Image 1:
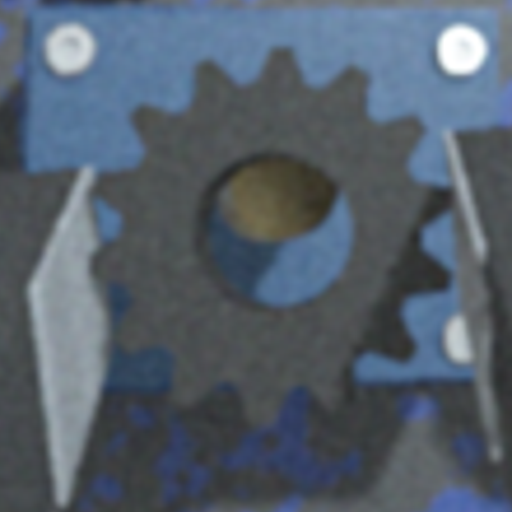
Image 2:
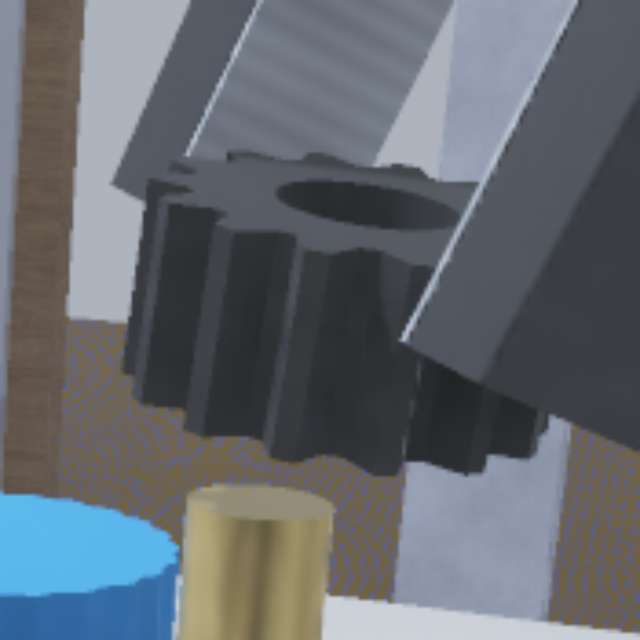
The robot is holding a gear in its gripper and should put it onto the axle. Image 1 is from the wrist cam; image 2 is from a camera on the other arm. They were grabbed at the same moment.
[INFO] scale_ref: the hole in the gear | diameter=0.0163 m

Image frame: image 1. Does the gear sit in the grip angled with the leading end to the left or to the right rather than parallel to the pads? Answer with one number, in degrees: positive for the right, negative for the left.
0

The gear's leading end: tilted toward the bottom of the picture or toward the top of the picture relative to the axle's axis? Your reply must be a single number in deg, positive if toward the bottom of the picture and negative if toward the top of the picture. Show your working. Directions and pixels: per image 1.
Leading end at (281, 231)
10 mm back along its center line: (276, 231)
If it were straight, that would be at (289, 230)
The difference has a component of 1.0 px toward the bottom of the picture
At about 9.47 px/mm, that's 1.0 / 9.47 = 0.1 mm
Its tail end leans asin(0.1 / 10) = 1° that way, so its leading end points toward the top of the picture
=> -1

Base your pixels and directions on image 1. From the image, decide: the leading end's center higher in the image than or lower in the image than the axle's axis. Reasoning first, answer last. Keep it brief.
Leading end at (281, 231), axle at (286, 183)
Gap along the axis ≈ 9.6 mm
Pushed straight on, it lands at (274, 231)
Its miss has a component of 47.9 px toward the bottom of the picture
Scale that way ≈ 8.43 px/mm
Offset = 47.9 / 8.43 = 5.7 mm
=> lower

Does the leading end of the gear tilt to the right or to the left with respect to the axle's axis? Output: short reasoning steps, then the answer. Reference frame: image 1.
Leading end at (281, 231)
10 mm back along its center line: (276, 231)
If it were straight, that would be at (289, 230)
The difference has a component of 13.0 px to the left
At about 9.28 px/mm, that's 13.0 / 9.28 = 1.4 mm
Its tail end leans asin(1.4 / 10) = 8° that way, so its leading end points to the right
=> right

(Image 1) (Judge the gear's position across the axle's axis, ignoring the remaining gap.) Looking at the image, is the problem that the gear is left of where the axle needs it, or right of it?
It's left of it.

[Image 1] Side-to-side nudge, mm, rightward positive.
1.3 mm
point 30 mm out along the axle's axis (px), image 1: (312, 173)
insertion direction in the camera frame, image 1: [-0.15, 0.19, 0.97]
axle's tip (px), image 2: (260, 502)
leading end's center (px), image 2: (332, 399)
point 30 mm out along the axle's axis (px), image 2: (289, 168)
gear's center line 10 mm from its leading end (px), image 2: (351, 292)
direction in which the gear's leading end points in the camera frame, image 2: [-0.11, 0.90, 0.43]
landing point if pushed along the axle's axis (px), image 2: (322, 502)

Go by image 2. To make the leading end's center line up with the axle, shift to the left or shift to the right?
left

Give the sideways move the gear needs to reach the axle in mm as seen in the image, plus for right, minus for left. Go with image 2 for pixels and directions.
-5.6 mm
